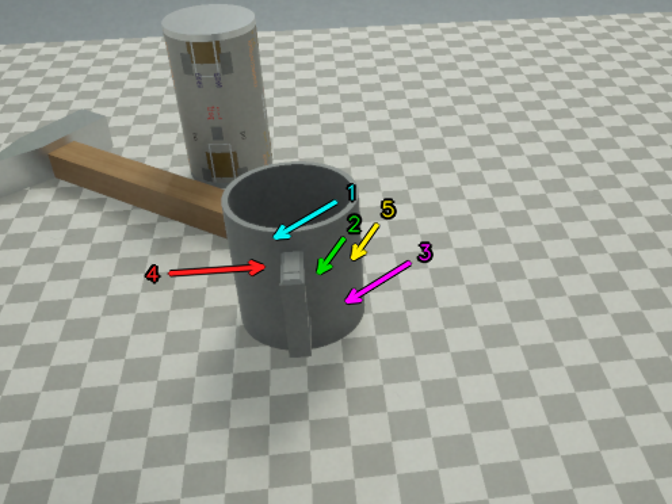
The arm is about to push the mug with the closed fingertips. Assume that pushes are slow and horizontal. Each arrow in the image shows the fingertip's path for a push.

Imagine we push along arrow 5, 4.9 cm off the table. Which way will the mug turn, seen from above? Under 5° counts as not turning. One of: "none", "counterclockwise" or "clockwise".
clockwise
